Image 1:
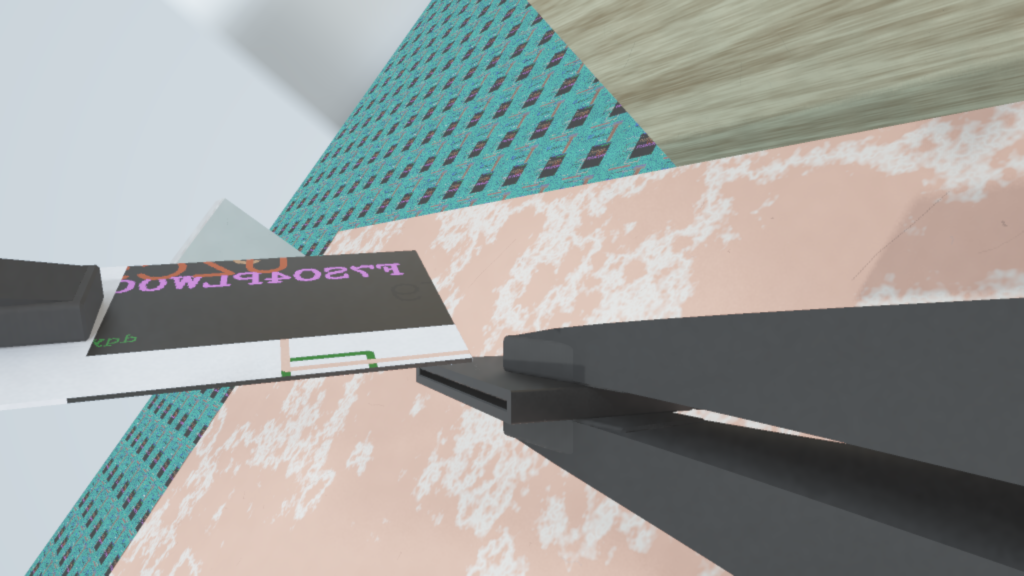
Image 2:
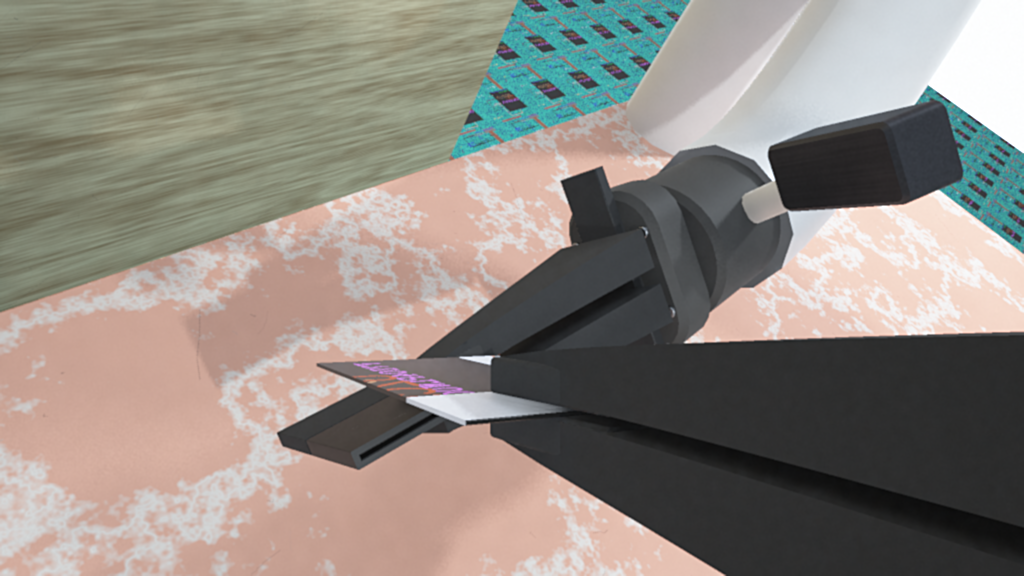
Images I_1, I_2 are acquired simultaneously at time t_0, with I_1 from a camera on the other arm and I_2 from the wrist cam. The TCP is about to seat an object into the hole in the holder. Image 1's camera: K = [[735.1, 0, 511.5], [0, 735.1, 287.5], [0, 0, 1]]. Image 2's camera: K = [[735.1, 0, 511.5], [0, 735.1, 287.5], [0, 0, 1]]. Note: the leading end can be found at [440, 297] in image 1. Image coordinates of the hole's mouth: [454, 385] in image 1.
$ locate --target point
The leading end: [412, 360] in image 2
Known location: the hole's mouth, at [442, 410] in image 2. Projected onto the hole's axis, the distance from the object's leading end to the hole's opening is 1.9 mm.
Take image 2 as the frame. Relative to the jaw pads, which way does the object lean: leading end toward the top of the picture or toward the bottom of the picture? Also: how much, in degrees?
up, 1.7 degrees

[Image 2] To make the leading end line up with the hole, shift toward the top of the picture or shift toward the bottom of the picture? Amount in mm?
down, 13.6 mm

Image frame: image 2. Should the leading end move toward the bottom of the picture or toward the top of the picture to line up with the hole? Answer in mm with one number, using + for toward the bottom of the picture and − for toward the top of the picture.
13.6

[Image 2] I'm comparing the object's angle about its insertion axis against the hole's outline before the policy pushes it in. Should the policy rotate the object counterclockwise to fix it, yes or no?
Yes.

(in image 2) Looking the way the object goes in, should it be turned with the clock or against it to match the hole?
Against it

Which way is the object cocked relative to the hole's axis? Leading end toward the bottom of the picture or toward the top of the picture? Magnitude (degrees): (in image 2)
up, 6.3 degrees

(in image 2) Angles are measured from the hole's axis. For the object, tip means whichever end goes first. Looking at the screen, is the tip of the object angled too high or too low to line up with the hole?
Too high

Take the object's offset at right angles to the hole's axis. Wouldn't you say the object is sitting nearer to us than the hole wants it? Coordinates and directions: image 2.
Yes

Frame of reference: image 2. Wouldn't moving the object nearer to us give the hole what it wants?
No

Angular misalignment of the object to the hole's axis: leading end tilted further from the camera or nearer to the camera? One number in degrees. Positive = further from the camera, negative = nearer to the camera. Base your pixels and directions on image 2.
3.1

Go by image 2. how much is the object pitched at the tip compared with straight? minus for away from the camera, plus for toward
-3.1°
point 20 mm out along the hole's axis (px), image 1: [353, 391]
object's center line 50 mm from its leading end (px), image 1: [171, 317]
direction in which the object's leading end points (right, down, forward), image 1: [0.95, -0.07, 0.29]
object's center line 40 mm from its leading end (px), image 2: [480, 378]
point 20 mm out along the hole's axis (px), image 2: [479, 415]
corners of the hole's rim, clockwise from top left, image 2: [362, 453], [511, 369], [512, 373], [364, 458]
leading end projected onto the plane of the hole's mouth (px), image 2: [409, 360]
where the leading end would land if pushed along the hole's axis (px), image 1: [449, 297]

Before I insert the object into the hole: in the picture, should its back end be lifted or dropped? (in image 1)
Lifted

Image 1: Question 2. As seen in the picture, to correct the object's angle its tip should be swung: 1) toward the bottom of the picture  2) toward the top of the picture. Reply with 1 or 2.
1
